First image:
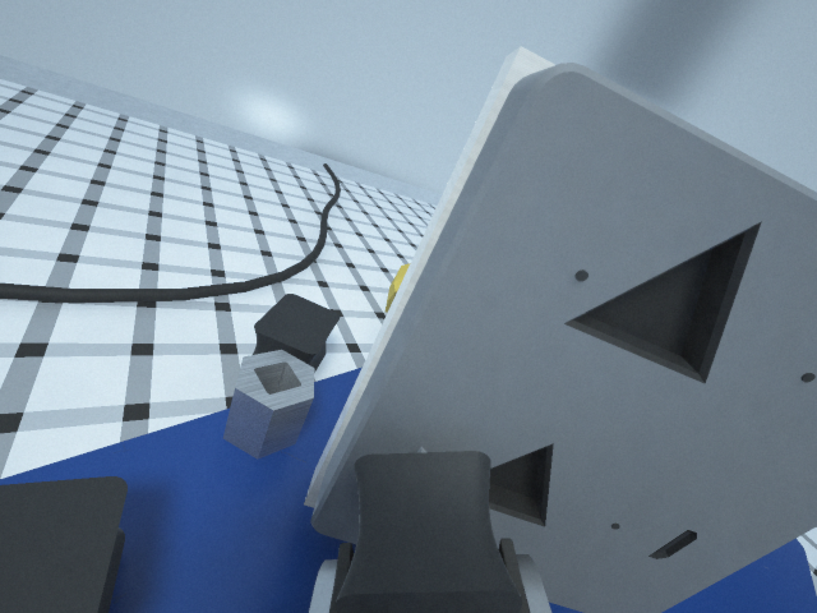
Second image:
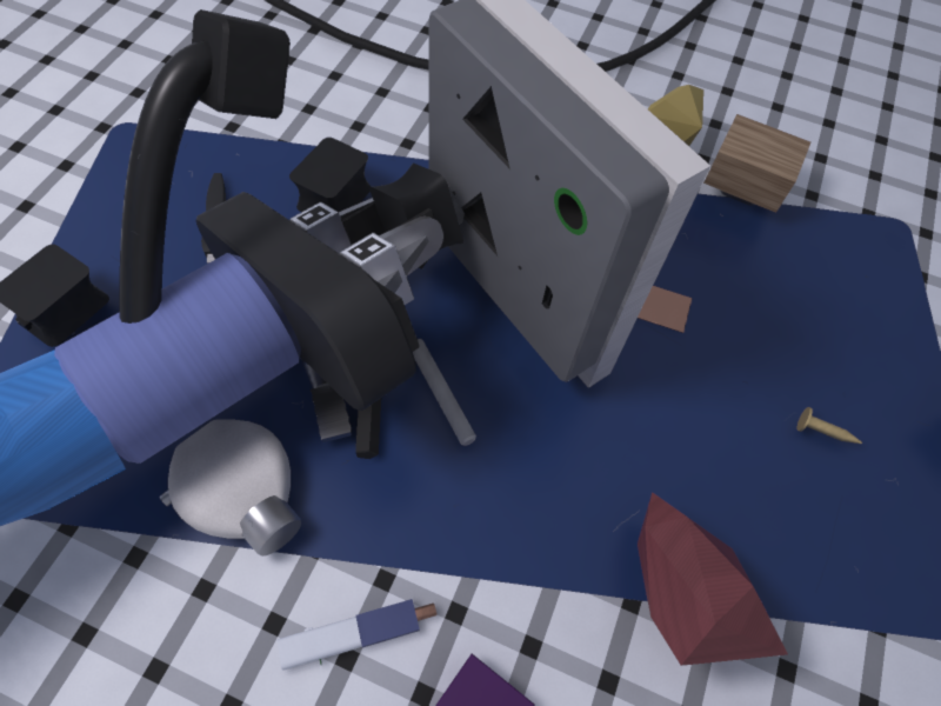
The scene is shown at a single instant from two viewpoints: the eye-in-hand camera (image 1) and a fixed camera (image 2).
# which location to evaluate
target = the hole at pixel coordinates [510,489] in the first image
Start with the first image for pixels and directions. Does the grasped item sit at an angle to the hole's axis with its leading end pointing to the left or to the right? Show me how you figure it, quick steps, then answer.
Leading end at (422, 477)
20 mm back along its center line: (426, 573)
If it were straight, that would be at (419, 571)
The difference has a component of 6.6 px to the right
At about 5.2 px/mm, that's 6.6 / 5.2 = 1.3 mm
Its back end leans asin(1.3 / 20) = 4° that way, so its leading end points to the left
Answer: Left
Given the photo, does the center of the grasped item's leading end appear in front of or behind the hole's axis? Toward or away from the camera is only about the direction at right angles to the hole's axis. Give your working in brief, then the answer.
The first image: leading end at (422, 477), hole at (510, 489)
The second image: leading end at (449, 197), hole at (478, 220)
Let g be the gap along the axis, d the offset away from the first image's camera, and s the offset to the right in the first image
s ≈ -20.6 mm
In the first image it looks -4.4 mm out along the axis: 0.83 g + 0.56 d + 0.07 s = -4.4
In the second image it looks -15.3 mm across the axis (down is positive): 0.89 d + 0.45 s = -15.3
Solving: g = 1.0 mm, d = -6.8 mm
Answer: In front
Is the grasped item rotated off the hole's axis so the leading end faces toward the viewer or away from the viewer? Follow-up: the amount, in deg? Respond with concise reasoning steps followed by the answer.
Leading end at (422, 477)
20 mm back along its center line: (426, 573)
If it were straight, that would be at (419, 571)
The difference has a component of 2.3 px away from the viewer
At about 2.81 px/mm, that's 2.3 / 2.81 = 0.8 mm
Its back end leans asin(0.8 / 20) = 2° that way, so its leading end points toward the viewer
Answer: Toward, 2 degrees
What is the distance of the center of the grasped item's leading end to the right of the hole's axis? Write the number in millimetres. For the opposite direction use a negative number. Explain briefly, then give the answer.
Leading end at (422, 477), hole at (510, 489)
Gap along the axis ≈ 1.0 mm
Pushed straight in, it lands at (423, 473)
Its miss has a component of 85.7 px to the left
Scale that way ≈ 4.16 px/mm
Offset = 85.7 / 4.16 = 20.6 mm
Answer: -20.6
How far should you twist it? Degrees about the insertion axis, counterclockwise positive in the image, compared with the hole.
-26
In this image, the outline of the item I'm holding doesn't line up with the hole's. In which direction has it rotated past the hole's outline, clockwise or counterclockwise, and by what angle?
Counterclockwise, 26°.
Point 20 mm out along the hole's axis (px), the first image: (529, 584)
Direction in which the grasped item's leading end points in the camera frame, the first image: [0.00, -0.51, 0.86]
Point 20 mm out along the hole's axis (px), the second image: (440, 239)
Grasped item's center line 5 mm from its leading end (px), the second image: (440, 202)
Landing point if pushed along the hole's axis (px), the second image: (450, 196)
